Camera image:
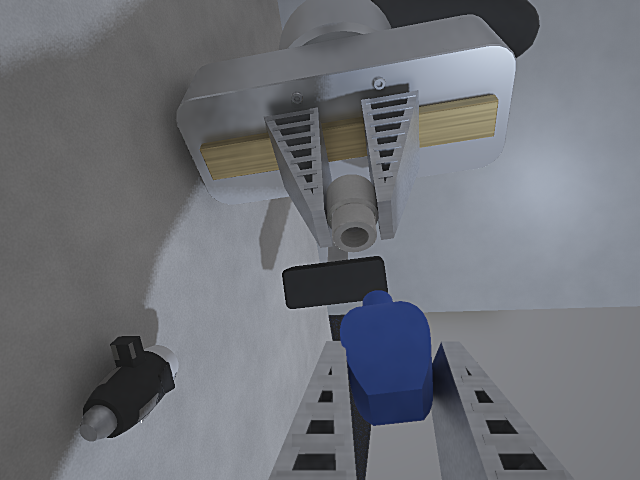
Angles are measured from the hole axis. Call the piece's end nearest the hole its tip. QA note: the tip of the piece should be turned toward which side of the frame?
Right
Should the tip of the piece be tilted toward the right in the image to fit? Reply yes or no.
yes
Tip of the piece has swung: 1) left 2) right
1
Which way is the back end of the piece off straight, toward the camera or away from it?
Toward the camera, by 9°.
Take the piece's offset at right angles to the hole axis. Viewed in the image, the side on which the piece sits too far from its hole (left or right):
Right
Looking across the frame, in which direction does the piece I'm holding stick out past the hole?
To the right.
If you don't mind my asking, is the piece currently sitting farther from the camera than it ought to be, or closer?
farther
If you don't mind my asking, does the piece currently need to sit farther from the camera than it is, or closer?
closer
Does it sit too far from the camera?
Yes.
